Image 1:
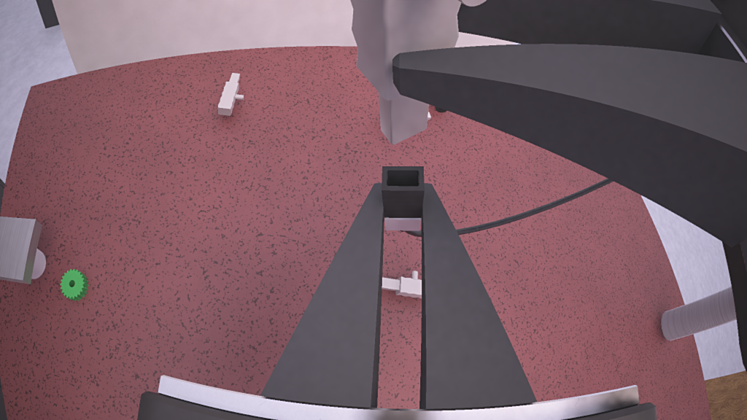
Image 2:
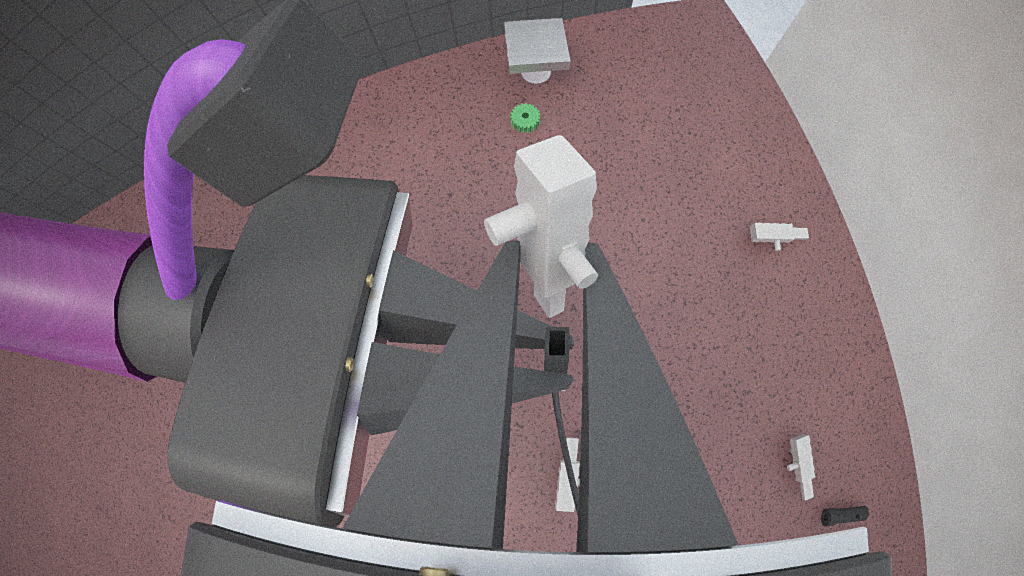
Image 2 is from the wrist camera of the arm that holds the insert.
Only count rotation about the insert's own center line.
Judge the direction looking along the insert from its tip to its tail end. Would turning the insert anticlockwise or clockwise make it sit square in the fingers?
Anticlockwise
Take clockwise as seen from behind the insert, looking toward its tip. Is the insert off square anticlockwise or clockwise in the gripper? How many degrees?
Anticlockwise, 32°
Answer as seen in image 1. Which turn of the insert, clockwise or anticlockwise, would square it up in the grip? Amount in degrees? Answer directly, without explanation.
Clockwise, 32°
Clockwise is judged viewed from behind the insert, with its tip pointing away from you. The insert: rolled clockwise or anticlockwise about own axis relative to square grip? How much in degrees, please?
Anticlockwise, 32°
